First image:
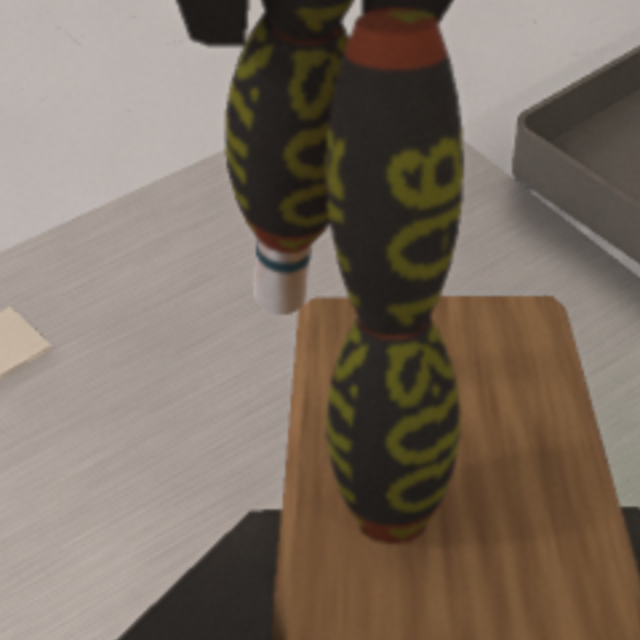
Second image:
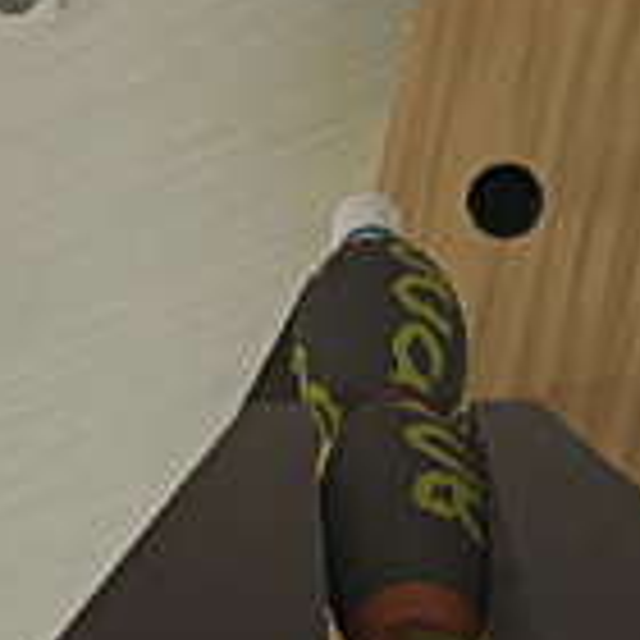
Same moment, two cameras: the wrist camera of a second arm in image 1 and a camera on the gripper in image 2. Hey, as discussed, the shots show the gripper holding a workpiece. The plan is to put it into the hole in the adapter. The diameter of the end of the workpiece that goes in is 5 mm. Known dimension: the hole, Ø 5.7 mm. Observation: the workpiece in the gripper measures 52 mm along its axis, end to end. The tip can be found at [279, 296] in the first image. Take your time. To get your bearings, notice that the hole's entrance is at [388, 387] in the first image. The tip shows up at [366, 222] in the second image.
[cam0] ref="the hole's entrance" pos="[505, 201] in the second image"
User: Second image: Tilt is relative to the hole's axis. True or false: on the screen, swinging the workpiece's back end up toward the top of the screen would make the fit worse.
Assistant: False

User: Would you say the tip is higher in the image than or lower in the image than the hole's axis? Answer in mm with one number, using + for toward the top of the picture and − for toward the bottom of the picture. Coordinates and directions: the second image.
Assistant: -0.3

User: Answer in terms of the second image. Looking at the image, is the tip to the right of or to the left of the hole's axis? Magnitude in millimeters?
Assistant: 10.8 mm left

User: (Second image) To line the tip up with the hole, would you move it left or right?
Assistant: Right

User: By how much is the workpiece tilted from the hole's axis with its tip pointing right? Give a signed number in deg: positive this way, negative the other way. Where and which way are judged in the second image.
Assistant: -4

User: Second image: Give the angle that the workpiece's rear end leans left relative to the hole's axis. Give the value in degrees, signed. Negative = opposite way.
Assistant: -4
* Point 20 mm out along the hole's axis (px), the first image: [388, 207]
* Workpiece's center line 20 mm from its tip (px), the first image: [294, 124]
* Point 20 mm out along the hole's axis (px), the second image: [519, 234]
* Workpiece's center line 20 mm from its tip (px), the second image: [381, 355]
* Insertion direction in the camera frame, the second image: [0.07, -0.22, 0.97]
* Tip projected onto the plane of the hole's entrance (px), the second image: [370, 203]
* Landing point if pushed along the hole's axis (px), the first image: [286, 400]

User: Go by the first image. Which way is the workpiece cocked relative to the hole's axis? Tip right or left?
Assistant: Left

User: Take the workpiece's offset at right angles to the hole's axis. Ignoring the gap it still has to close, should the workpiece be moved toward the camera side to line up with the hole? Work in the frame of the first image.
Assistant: No
